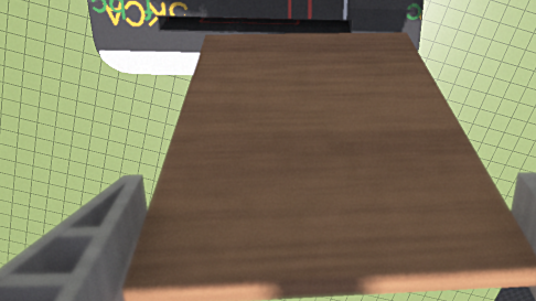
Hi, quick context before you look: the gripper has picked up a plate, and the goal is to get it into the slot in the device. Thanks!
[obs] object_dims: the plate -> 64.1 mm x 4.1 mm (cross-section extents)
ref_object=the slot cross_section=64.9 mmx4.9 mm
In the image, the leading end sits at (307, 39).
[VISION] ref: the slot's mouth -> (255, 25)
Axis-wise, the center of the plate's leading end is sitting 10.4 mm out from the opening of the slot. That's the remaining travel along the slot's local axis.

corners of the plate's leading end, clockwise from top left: (205, 34), (406, 32), (405, 44), (206, 46)
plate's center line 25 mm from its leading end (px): (312, 74)
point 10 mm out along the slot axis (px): (252, 34)
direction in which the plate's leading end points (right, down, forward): [-0.08, -0.47, 0.88]
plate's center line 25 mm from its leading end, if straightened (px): (306, 66)
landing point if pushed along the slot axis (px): (308, 30)
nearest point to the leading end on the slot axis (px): (251, 34)
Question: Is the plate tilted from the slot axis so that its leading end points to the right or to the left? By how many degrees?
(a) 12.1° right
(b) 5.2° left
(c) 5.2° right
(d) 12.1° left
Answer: b
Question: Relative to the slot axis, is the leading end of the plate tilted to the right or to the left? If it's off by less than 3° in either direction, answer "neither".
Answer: left
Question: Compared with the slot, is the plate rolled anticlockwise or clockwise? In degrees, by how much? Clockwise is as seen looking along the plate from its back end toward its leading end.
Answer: 0.6° anticlockwise
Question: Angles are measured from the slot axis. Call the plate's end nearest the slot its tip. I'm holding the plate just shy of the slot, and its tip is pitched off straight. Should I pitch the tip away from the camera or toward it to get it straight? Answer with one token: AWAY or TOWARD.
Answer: AWAY
